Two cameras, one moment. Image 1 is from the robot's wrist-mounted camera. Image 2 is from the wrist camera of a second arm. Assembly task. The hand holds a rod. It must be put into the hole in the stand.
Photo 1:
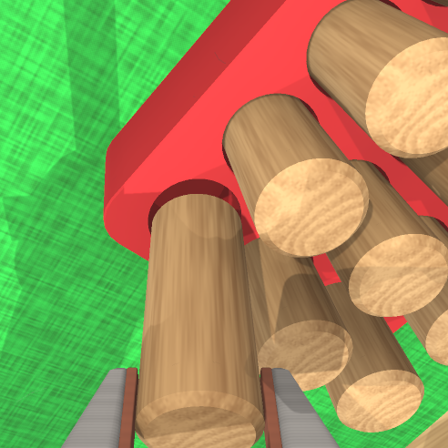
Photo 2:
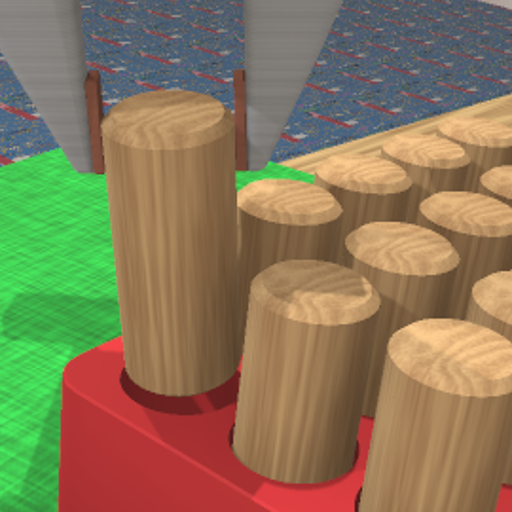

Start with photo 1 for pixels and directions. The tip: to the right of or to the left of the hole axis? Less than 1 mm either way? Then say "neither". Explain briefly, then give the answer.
Tip at (196, 224), hole at (195, 219)
Gap along the axis ≈ 3.6 mm
Pushed straight in, it lands at (195, 218)
Its miss has a component of 0.5 px to the right
Scale that way ≈ 3.31 px/mm
Offset = 0.5 / 3.31 = 0.2 mm
Answer: neither

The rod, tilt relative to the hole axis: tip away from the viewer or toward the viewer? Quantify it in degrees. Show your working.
If it were straight, the rod would be seen about 35° from end-on
It's seen about 41° from end-on
Its rear end leans 41 - 35 = 6° away from the viewer, so its tip points toward the viewer
Answer: 6° toward
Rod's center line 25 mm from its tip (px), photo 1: (197, 289)
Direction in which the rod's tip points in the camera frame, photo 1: [0.00, -0.59, 0.81]
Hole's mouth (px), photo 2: (182, 379)
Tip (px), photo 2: (183, 365)
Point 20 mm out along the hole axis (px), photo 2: (189, 304)
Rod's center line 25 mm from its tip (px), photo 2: (178, 275)
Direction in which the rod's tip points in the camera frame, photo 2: [-0.03, 0.86, 0.51]
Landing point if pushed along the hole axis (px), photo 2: (182, 378)

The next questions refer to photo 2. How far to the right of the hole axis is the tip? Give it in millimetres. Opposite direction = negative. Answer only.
0.0
